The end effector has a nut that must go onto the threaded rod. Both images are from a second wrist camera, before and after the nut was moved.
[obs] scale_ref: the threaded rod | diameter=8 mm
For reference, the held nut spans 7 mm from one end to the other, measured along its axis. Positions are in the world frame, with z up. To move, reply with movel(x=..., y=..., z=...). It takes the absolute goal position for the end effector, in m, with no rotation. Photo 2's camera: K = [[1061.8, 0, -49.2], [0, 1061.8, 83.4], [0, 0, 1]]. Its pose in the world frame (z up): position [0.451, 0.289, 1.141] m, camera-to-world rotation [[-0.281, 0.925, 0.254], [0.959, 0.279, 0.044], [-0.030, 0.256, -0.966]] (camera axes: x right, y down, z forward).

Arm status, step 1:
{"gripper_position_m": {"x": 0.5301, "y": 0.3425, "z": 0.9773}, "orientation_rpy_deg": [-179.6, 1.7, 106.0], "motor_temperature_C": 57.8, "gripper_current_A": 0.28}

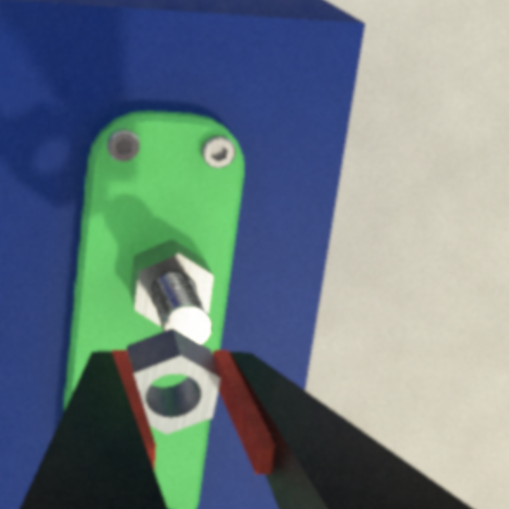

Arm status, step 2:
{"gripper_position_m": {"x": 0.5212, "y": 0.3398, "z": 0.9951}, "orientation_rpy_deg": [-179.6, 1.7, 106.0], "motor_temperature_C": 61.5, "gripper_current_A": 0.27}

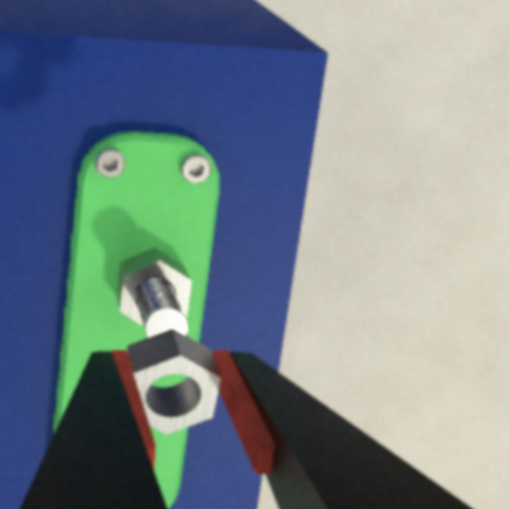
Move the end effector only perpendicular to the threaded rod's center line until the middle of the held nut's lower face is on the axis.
movel(x=0.5277, y=0.3472, z=0.9951)

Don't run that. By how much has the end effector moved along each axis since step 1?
{"x": -0.0089, "y": -0.0027, "z": 0.0178}
